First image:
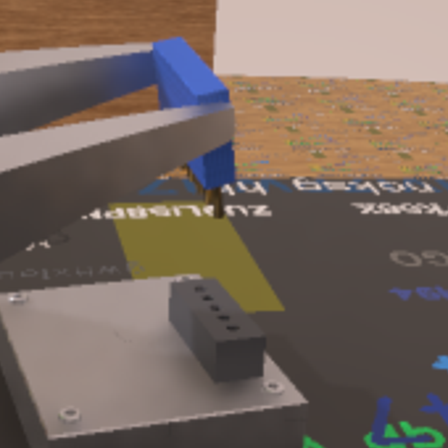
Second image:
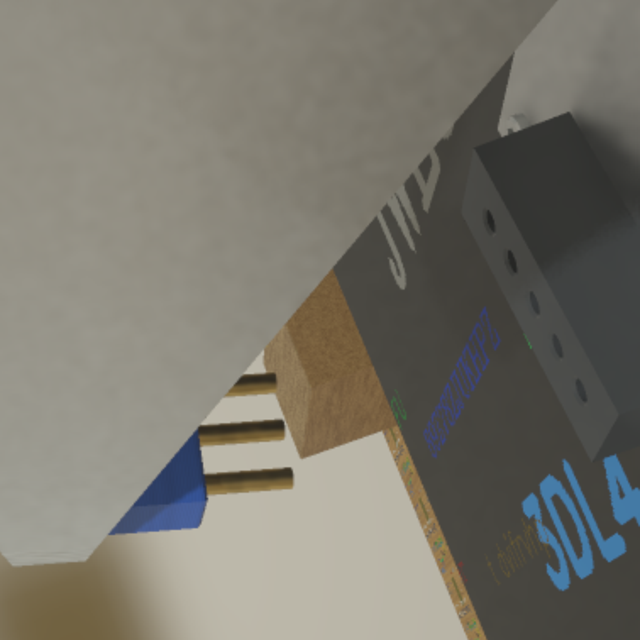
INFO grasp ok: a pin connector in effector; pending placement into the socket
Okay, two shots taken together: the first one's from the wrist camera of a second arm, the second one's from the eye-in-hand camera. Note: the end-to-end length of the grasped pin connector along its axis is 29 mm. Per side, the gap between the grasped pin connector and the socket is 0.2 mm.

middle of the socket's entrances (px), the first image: x=215, y=307
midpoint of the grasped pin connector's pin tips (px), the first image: x=201, y=190
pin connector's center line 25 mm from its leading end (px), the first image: x=190, y=80
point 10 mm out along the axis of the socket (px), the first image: x=218, y=263
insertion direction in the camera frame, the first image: [-0.07, 0.86, 0.51]
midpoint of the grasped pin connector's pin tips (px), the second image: x=274, y=382
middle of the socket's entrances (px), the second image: x=532, y=303
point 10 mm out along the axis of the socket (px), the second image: x=431, y=340
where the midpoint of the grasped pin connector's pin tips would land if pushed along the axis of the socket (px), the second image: x=543, y=285
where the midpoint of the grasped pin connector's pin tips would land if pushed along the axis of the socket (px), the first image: x=195, y=308

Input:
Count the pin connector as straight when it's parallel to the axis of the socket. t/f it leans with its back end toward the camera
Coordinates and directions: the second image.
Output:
true

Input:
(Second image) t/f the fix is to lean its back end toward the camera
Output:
false

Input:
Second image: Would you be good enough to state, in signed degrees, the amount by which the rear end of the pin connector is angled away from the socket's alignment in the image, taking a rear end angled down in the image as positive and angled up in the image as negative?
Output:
-15°

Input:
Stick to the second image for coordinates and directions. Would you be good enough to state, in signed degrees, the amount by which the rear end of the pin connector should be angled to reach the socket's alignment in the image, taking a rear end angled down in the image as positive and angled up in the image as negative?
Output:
+15°

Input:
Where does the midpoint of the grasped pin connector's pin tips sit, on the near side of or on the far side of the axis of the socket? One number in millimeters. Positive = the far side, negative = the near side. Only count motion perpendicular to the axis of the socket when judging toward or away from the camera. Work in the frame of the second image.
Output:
-4.2

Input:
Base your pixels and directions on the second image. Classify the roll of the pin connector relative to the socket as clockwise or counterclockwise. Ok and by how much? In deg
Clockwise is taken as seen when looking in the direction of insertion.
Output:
counterclockwise, 1°
